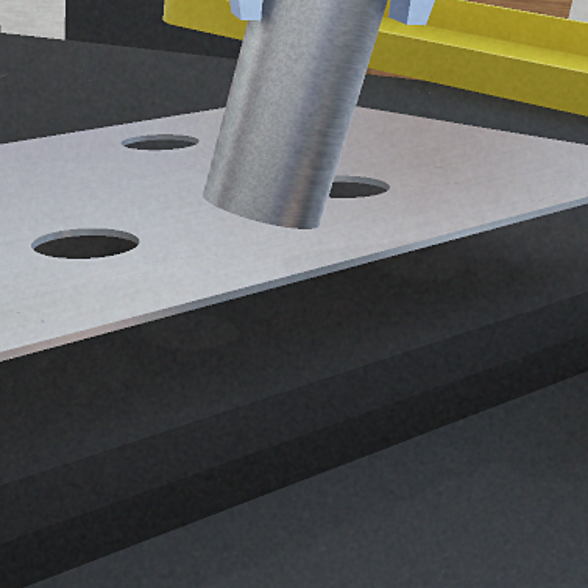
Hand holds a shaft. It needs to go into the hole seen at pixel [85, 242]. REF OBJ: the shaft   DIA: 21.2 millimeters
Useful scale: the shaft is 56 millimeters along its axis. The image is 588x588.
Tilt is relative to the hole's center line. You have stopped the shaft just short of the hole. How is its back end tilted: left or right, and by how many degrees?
Right, 15°
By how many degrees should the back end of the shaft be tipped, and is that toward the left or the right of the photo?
15°, toward the left.
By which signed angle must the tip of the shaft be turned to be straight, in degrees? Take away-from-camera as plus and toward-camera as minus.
+2°
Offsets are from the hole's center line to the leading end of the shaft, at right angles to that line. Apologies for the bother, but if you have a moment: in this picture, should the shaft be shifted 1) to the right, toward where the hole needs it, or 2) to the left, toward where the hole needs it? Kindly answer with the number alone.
2
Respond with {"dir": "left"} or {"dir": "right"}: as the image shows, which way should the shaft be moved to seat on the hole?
{"dir": "left"}
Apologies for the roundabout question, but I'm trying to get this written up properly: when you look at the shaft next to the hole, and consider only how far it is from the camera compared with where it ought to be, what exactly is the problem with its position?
It's too close to the camera
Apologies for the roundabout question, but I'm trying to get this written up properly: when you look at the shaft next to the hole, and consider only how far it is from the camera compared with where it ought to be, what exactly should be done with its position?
Move it farther from the camera
